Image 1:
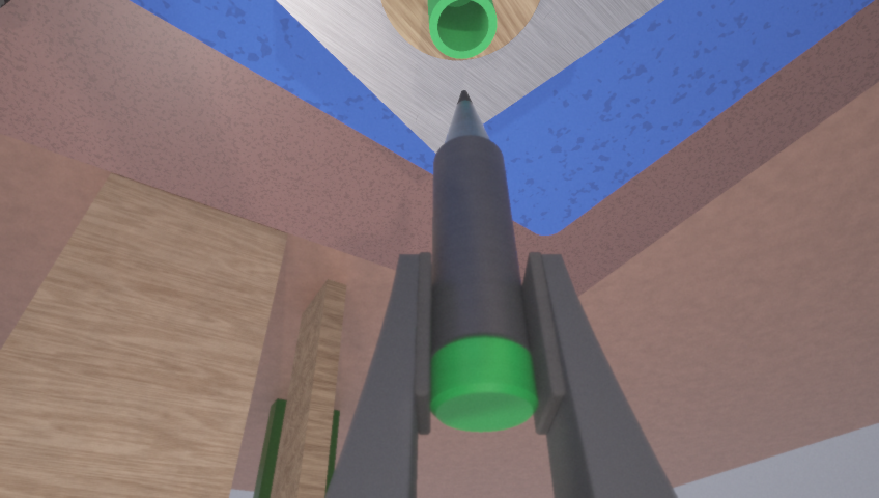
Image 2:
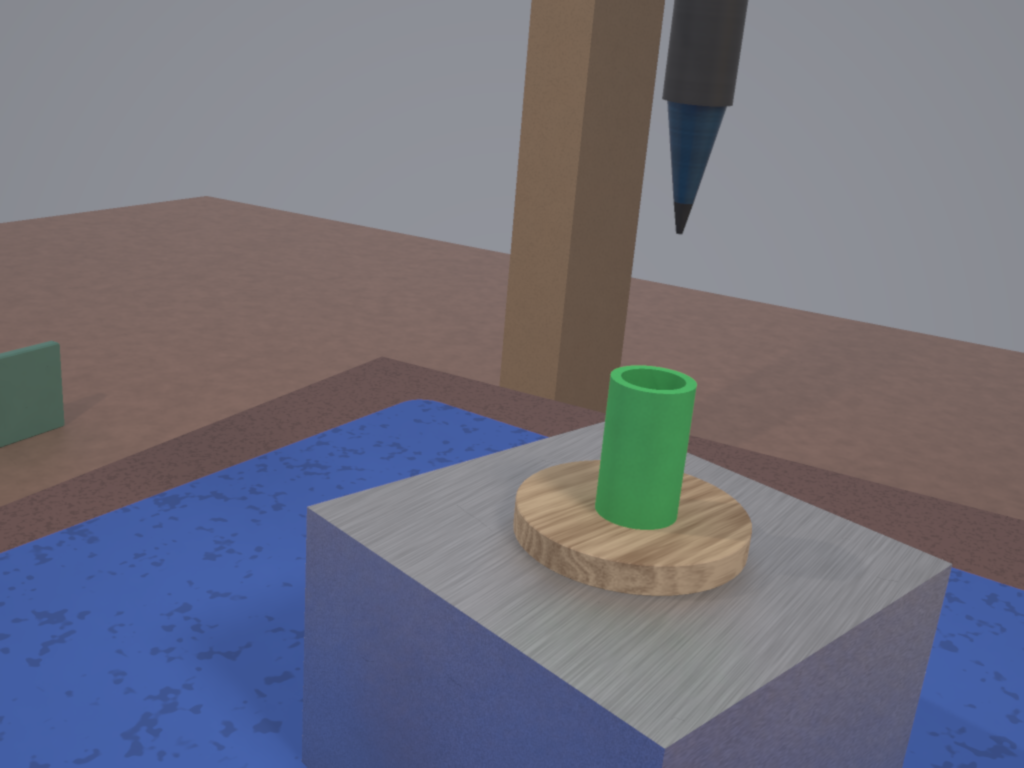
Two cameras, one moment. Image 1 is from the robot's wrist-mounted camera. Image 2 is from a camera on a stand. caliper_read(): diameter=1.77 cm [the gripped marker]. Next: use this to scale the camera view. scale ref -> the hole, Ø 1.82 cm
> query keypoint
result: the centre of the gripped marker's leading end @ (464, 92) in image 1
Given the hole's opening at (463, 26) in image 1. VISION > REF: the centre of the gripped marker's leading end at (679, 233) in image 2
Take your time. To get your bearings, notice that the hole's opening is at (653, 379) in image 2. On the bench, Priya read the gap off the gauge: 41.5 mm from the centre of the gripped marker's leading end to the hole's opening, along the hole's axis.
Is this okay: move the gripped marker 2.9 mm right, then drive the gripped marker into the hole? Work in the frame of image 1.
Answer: Not yet. Swing the gripped marker's back end 2° right, pivoting on its leading end. Then make that move, and slide it straight in.

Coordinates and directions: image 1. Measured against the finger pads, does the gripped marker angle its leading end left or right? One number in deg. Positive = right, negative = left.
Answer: 0

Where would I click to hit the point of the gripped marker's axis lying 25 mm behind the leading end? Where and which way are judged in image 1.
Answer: (467, 143)

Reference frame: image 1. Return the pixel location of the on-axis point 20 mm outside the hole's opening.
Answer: (467, 54)

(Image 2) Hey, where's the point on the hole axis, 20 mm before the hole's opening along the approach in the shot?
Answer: (662, 309)

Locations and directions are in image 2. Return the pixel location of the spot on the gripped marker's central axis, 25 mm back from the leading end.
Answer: (692, 137)

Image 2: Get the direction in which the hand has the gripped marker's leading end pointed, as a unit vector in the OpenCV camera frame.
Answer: [-0.08, 0.93, 0.36]

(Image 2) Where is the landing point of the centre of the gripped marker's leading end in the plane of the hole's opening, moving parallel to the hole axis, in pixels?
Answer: (659, 382)

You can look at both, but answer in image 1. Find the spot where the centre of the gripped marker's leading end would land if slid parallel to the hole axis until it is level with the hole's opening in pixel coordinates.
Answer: (455, 29)

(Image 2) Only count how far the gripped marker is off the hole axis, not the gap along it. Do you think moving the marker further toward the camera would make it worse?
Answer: Yes

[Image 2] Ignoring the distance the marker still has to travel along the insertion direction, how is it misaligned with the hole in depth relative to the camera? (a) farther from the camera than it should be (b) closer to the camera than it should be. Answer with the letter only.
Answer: b
